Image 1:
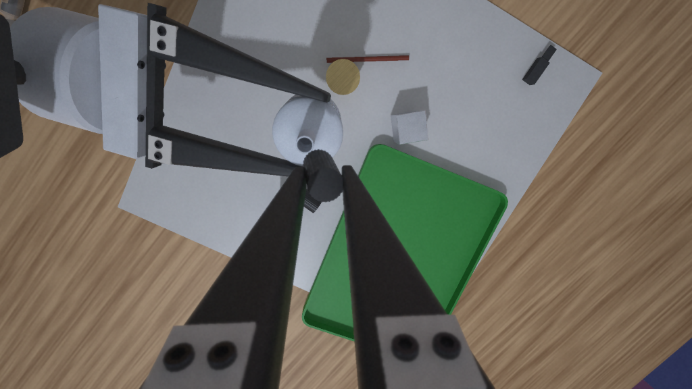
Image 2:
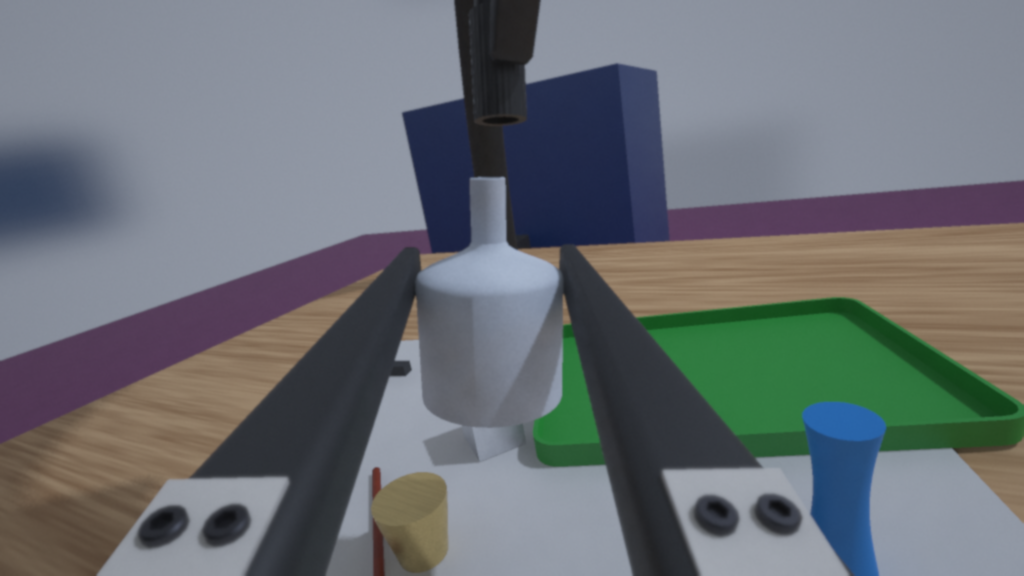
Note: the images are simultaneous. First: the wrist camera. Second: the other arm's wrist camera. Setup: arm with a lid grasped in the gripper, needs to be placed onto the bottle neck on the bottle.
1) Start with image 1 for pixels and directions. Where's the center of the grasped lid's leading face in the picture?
(318, 164)
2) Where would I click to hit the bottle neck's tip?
(304, 145)
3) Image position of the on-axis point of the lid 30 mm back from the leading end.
(325, 184)
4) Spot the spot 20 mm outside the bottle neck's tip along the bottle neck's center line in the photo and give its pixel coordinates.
(301, 154)
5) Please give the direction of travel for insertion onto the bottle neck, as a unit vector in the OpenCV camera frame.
[-0.04, -0.38, 0.92]
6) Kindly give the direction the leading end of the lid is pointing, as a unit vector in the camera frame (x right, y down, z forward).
[-0.18, -0.37, 0.91]
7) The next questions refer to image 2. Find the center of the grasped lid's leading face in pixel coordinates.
(500, 120)
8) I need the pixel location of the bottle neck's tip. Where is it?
(487, 178)
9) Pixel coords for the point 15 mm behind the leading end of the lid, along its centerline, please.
(498, 69)
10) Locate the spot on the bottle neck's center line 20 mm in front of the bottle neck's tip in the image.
(485, 107)
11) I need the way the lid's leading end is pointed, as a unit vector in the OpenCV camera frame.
[0.04, 0.99, 0.11]
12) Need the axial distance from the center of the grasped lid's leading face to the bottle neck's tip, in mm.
16.9 mm
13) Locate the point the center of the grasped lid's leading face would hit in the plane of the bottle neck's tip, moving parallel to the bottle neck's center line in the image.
(501, 176)
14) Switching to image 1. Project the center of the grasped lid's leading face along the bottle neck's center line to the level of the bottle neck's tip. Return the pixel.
(319, 155)
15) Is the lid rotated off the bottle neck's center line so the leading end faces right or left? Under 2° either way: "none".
Left
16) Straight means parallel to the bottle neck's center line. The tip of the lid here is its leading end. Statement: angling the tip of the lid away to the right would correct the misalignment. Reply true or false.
true
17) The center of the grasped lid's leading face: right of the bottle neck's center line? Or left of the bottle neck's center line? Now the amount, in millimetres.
Right, 9.2 mm
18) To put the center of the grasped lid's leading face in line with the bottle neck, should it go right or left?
Left
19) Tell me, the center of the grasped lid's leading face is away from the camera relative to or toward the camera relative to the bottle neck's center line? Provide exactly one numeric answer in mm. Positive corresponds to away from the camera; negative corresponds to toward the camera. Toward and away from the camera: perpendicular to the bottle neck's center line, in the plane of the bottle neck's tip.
4.3
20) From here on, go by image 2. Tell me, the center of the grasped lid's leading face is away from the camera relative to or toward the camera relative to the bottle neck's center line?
Away
